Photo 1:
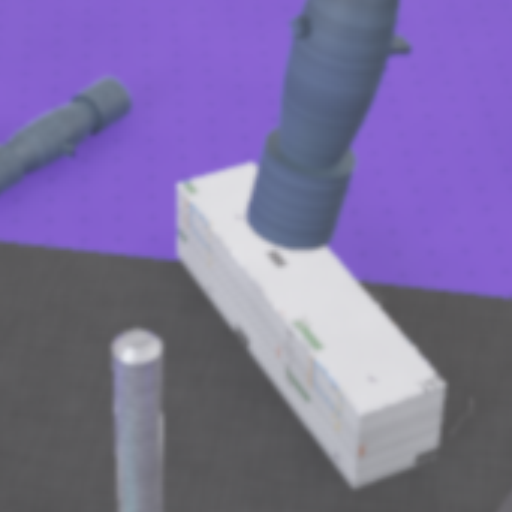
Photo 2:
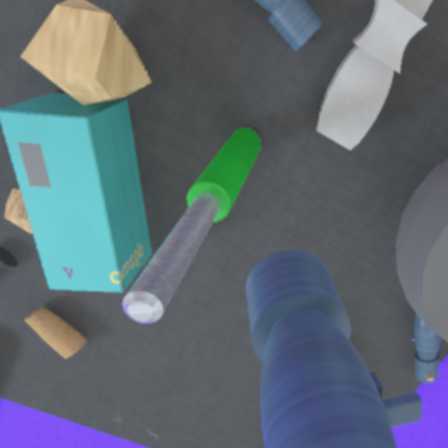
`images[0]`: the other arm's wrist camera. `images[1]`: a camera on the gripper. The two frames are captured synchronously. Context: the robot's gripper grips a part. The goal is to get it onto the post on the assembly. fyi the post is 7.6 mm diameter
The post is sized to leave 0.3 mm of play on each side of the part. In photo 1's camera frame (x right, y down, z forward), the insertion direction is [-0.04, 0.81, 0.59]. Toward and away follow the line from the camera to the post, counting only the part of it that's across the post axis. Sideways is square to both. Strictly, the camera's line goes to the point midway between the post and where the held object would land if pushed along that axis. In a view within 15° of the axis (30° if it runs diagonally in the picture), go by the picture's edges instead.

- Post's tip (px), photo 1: [136, 339]
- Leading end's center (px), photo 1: [289, 224]
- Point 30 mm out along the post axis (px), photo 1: [133, 186]
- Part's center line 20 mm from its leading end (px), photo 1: [318, 124]
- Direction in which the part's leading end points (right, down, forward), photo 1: [-0.24, 0.81, 0.53]
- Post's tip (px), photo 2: [140, 311]
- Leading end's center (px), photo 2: [290, 287]
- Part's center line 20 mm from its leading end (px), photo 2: [308, 357]
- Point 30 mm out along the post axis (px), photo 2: [71, 421]
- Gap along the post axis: 7.6 mm
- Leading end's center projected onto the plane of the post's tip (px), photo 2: [292, 268]
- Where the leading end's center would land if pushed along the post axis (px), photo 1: [287, 260]
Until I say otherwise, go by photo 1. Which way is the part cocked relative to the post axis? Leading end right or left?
Left
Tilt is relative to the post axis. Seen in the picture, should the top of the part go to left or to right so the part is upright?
left
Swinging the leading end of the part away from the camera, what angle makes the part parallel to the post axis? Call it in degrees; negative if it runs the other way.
2
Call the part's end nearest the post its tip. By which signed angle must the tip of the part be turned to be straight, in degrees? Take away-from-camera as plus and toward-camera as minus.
+2°
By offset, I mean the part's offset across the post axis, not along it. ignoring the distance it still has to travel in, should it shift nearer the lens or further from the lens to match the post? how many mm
nearer the lens, 20.1 mm
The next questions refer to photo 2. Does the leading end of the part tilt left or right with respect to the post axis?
Left
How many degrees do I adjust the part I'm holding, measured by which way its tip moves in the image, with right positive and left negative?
11°
